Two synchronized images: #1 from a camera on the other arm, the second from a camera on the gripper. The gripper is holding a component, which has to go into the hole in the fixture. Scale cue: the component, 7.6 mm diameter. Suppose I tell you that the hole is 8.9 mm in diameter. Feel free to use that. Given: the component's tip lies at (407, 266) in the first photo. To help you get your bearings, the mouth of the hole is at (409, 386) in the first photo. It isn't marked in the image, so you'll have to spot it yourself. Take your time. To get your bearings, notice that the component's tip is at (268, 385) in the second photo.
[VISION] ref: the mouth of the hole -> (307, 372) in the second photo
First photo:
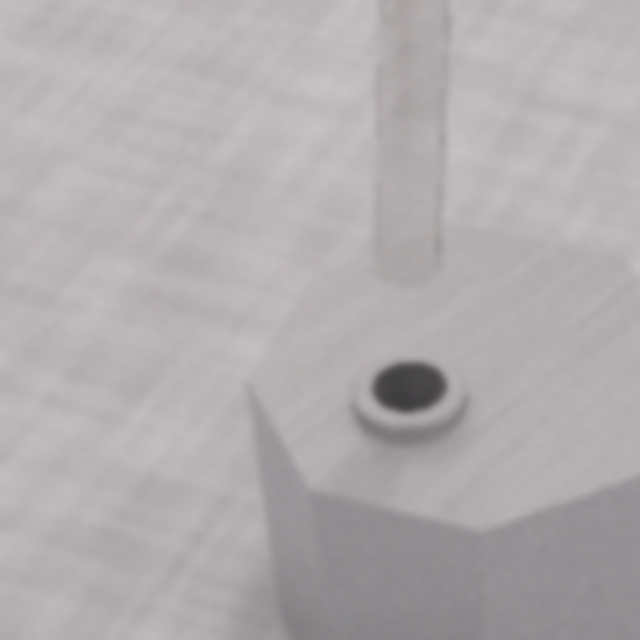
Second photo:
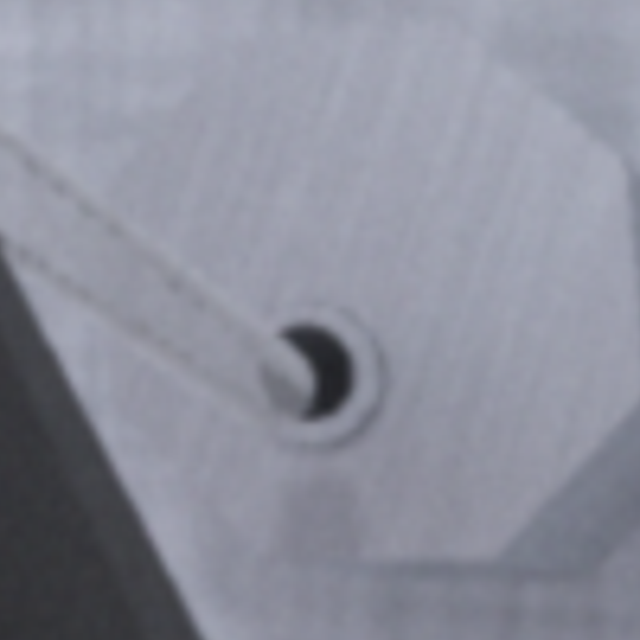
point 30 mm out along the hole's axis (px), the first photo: (392, 177)
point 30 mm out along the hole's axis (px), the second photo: (206, 337)
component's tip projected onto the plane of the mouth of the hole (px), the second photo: (335, 407)
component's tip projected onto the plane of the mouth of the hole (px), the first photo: (418, 409)
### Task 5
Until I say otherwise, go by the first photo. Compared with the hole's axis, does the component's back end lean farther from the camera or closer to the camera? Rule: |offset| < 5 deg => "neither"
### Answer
neither
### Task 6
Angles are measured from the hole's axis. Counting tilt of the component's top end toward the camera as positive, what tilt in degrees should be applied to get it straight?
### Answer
3°
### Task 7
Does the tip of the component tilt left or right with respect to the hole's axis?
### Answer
left
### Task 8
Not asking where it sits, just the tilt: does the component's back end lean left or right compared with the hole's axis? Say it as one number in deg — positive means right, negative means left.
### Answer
5
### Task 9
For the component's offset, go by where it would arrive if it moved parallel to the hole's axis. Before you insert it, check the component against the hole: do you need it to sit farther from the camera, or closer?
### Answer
Farther
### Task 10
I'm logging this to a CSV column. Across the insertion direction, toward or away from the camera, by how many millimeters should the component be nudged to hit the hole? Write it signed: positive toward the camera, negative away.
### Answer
-4
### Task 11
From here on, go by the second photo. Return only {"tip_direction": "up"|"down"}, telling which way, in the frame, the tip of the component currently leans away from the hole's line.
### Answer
{"tip_direction": "down"}
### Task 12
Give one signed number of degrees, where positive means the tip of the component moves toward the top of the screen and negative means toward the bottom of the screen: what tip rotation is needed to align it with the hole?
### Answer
5
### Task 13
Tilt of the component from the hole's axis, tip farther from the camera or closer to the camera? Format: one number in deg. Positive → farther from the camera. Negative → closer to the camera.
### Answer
1
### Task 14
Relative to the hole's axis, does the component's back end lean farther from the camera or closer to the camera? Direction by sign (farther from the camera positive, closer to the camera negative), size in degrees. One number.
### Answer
-1
